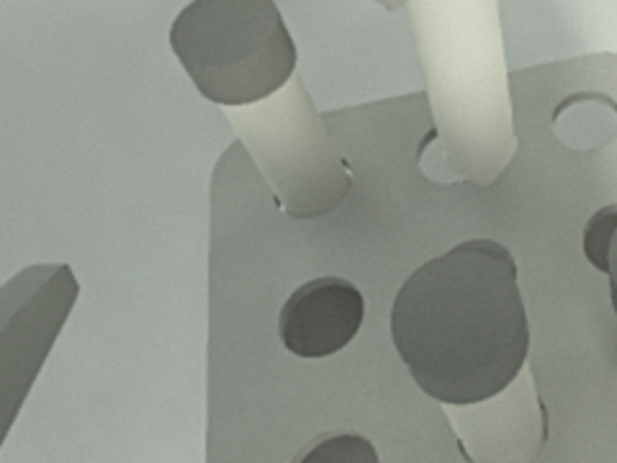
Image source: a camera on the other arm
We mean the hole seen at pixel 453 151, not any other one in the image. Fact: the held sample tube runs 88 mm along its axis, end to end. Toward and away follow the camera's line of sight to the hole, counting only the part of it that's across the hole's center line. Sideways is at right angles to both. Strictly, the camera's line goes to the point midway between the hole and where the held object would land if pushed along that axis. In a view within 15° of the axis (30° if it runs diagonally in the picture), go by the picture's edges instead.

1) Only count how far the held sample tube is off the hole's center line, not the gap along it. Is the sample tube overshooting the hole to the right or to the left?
right
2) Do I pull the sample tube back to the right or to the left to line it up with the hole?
left
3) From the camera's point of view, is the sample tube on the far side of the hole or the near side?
The near side
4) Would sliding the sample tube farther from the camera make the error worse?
No
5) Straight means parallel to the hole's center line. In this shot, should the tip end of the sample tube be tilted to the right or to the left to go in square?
It should be tilted to the right.
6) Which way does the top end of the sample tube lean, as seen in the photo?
Right
